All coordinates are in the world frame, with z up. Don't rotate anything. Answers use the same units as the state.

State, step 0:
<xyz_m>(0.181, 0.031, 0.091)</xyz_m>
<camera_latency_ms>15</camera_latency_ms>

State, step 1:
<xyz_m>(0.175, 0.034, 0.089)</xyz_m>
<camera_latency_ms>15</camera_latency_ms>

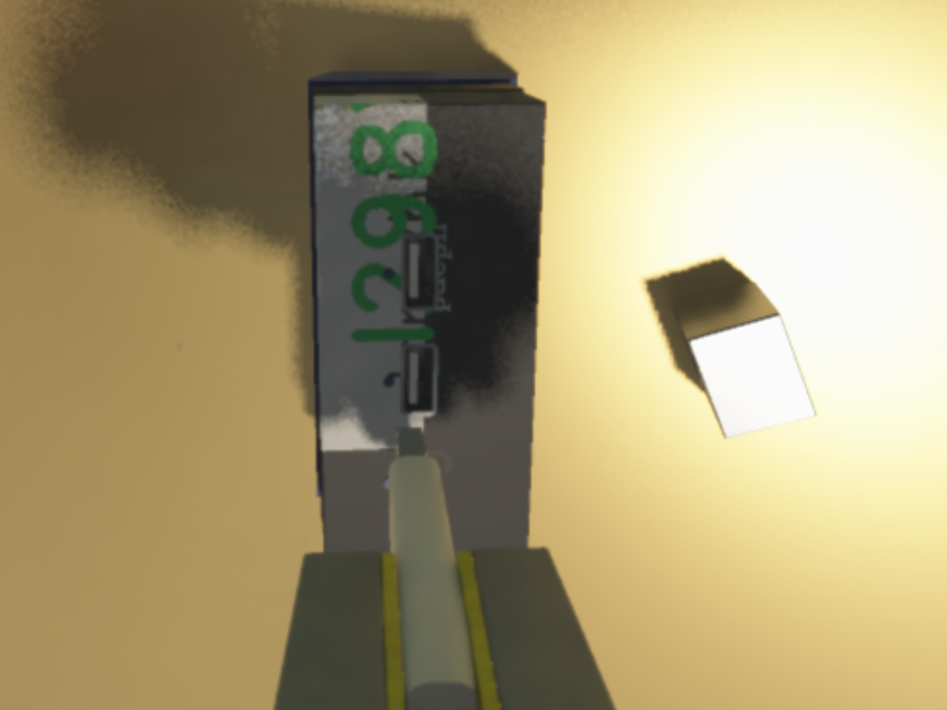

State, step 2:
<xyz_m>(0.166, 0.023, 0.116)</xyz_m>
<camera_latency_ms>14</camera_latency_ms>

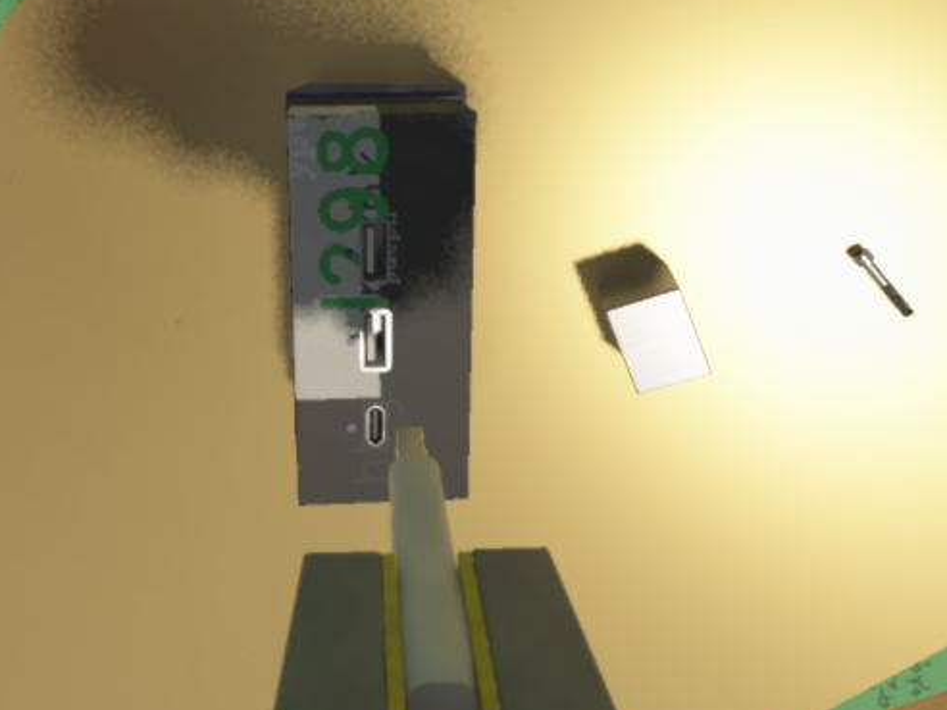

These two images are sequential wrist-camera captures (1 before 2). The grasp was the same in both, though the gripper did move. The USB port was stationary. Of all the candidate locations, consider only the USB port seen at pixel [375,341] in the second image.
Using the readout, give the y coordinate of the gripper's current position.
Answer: 0.023
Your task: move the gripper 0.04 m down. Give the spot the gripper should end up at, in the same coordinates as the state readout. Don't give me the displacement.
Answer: (0.166, 0.023, 0.076)
